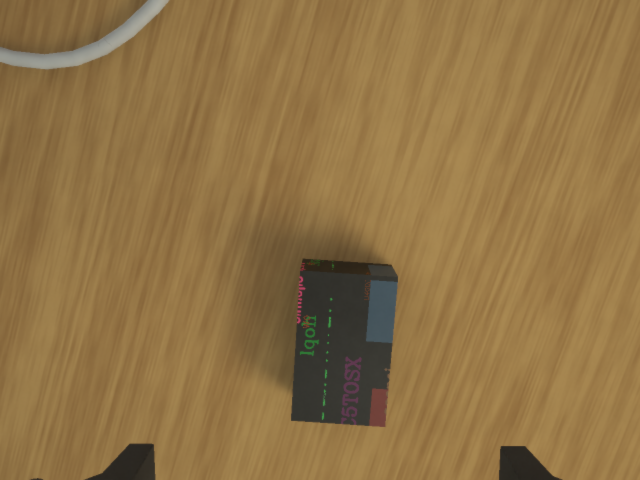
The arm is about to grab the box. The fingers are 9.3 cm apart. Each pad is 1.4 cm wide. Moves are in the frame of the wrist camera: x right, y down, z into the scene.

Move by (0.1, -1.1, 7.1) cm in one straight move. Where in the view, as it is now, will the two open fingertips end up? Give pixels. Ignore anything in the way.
(206, 372) and (447, 373)

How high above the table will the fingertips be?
4.9 cm

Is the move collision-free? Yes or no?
Yes

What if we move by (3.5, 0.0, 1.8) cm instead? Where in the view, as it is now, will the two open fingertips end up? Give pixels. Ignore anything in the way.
(288, 445) and (598, 447)
